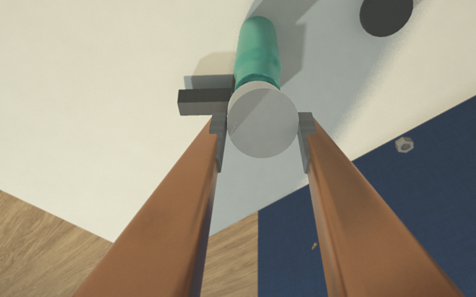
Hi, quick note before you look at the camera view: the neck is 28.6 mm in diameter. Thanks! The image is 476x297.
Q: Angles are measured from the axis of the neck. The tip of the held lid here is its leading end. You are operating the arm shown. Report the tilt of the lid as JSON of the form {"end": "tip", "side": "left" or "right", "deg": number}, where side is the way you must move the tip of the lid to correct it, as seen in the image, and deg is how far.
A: {"end": "tip", "side": "right", "deg": 5.2}
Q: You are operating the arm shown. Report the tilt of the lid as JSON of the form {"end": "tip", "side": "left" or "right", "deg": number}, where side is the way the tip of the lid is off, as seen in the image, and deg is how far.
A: {"end": "tip", "side": "left", "deg": 5.2}
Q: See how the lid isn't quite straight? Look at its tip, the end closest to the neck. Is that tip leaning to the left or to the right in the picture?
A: Left
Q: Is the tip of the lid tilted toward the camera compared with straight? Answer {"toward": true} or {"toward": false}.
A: {"toward": false}
